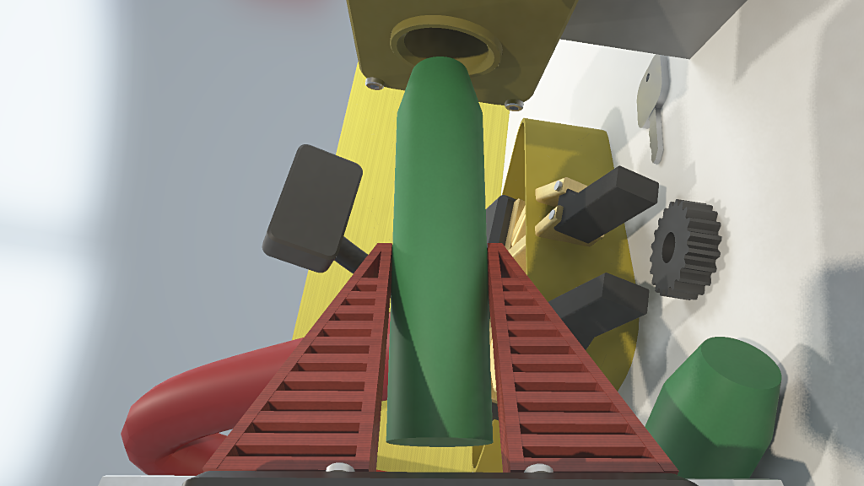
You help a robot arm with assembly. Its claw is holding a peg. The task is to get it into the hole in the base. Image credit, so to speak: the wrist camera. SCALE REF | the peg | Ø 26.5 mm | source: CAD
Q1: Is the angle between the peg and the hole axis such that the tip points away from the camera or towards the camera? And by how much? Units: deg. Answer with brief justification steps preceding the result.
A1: If it were straight, the peg would be seen about 66° from end-on
It's seen about 52° from end-on
Its tail end leans 66 - 52 = 14° towards the camera, so its tip points away from the camera
Answer: 14° away
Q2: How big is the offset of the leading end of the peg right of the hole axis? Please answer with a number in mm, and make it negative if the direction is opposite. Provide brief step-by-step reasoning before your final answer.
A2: Tip at (439, 75), hole at (445, 53)
Gap along the axis ≈ 5.6 mm
Pushed straight in, it lands at (442, 59)
Its miss has a component of 2.0 px left
Scale that way ≈ 3.17 px/mm
Offset = 2.0 / 3.17 = 0.6 mm
Answer: -0.6
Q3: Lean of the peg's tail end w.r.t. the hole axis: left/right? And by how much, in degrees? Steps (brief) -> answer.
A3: Tip at (439, 75)
50 mm back along its center line: (439, 218)
If it were straight, that would be at (415, 228)
The difference has a component of 21.4 px right
At about 3.39 px/mm, that's 21.4 / 3.39 = 6.3 mm
Its tail end leans asin(6.3 / 50) = 7° that way, so its tip points left
Answer: 7° right
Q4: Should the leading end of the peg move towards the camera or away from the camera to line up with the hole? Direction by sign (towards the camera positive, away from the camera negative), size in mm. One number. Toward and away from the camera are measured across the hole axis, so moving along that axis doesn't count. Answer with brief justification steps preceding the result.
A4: Tip at (439, 75), hole at (445, 53)
Gap along the axis ≈ 5.6 mm
Pushed straight in, it lands at (442, 59)
Its miss has a component of 6.0 px away from the camera
Scale that way ≈ 1.46 px/mm
Offset = 6.0 / 1.46 = 4.1 mm
Answer: +4.1
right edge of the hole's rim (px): (487, 60)
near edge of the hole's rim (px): (448, 32)
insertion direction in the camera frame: [0.15, -0.98, 0.16]
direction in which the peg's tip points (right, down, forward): [0.01, -0.92, 0.39]
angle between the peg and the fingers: 28°
